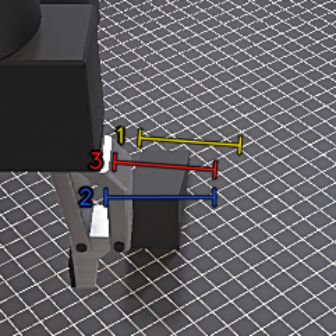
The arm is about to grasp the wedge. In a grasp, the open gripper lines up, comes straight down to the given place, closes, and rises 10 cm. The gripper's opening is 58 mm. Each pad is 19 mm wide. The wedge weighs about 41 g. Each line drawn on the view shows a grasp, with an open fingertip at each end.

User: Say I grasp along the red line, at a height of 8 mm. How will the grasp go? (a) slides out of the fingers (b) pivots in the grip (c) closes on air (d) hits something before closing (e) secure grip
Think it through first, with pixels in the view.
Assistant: Open fingertips: (114, 162) and (215, 169)
Way in: clear.
The fingers overlap it by 8 mm from their tips.
Width at the pads: 28 mm
Once gripped, the pads press on it about 5° from head-on.
Weight: about 41 g
Center of mass: (157, 195), 31 mm horizontally from the middle of where it's gripped
The pads can hold that.
Answer: e
